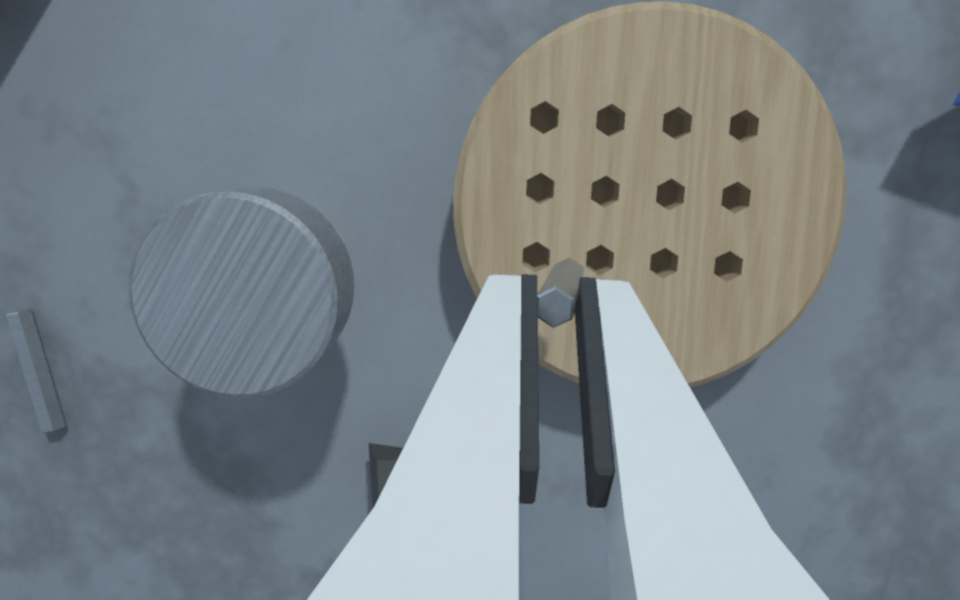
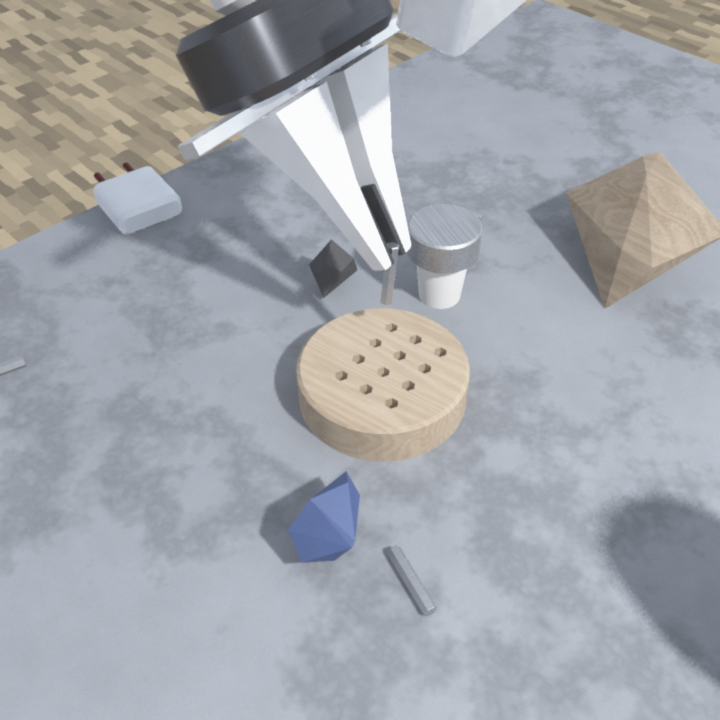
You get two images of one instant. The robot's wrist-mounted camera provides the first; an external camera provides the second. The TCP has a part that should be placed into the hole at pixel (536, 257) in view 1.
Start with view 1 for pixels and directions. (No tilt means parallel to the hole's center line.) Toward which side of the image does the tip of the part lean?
Right
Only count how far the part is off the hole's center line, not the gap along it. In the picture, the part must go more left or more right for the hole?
More left
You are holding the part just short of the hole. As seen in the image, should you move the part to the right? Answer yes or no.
No
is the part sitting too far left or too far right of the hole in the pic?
too far right
